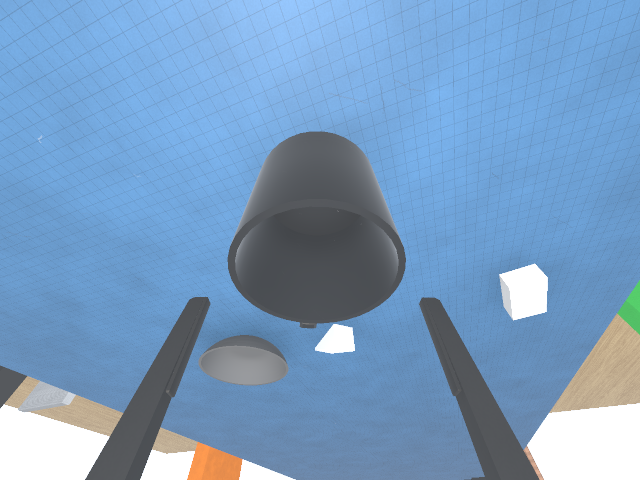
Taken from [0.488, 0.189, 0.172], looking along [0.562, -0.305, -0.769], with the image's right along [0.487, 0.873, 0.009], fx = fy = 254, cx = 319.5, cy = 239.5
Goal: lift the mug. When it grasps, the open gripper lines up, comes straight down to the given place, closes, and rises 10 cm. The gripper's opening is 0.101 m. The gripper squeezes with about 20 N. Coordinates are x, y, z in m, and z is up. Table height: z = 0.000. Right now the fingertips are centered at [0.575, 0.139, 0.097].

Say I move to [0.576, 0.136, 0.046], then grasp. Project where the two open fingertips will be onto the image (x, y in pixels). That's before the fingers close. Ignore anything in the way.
[234, 237] and [391, 238]

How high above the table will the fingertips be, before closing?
0.046 m

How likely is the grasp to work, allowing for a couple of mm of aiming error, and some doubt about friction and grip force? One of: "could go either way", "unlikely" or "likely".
likely
